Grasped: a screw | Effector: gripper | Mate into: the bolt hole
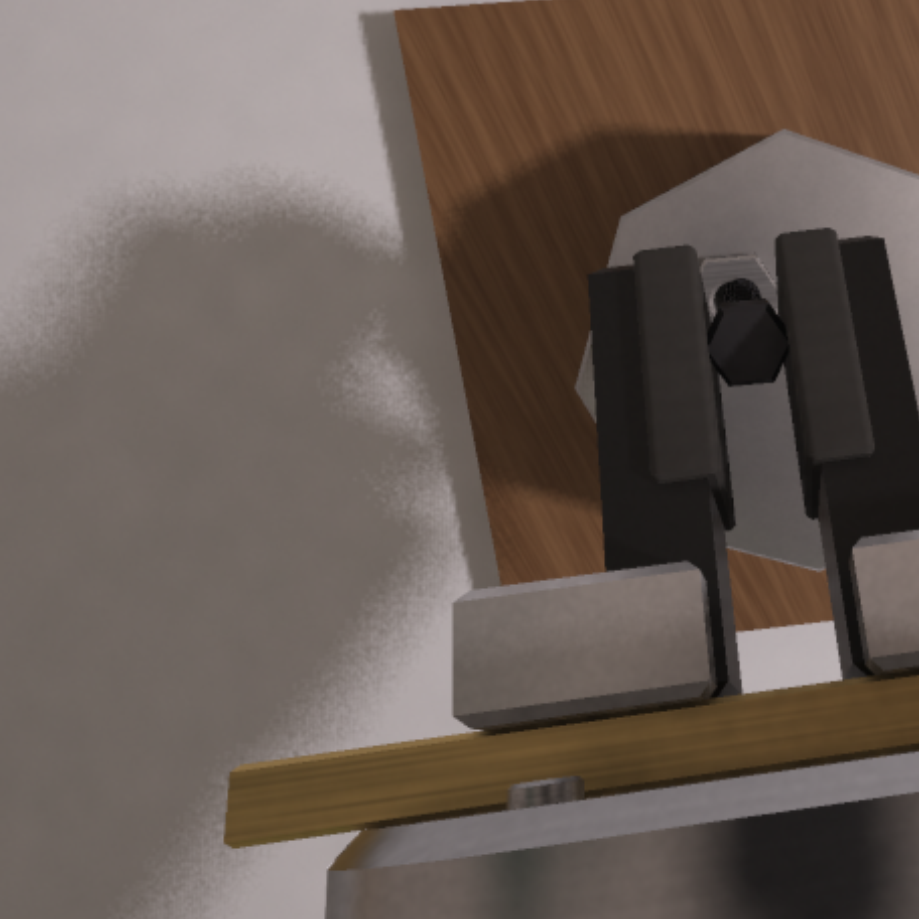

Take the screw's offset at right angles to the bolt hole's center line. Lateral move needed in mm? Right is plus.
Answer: -0.8 mm

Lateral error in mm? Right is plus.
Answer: 0.8 mm

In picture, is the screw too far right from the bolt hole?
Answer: Yes

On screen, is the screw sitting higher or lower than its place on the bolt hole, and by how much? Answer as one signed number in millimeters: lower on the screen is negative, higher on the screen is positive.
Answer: +1.8 mm
